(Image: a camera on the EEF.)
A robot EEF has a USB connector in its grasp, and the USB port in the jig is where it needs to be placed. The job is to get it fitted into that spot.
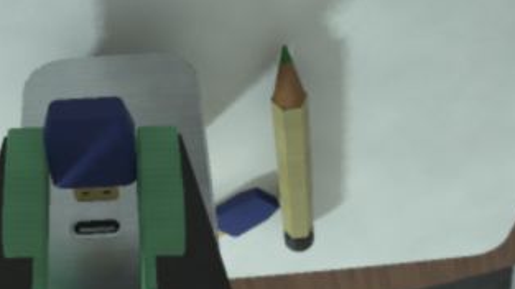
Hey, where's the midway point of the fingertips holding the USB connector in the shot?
(92, 143)

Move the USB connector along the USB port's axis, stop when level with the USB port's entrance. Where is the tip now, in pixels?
(101, 223)

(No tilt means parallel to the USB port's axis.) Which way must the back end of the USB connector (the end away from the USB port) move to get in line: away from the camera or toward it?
Away from the camera

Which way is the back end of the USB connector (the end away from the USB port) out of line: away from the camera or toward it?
Toward it

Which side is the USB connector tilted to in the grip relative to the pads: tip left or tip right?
Right

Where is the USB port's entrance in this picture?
(96, 227)

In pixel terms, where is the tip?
(97, 196)

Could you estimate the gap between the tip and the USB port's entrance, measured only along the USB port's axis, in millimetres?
9 mm

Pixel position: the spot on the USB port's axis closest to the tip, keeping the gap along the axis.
(92, 199)

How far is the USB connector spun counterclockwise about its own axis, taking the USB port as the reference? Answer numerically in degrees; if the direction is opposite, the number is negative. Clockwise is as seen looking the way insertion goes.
0

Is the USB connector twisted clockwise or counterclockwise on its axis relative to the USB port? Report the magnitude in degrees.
0°

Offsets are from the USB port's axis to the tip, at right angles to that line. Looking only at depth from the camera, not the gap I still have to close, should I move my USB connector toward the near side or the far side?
Toward the near side.

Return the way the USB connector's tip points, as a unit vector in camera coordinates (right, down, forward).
[0.09, 0.53, 0.84]

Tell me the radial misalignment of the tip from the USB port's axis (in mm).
1 mm
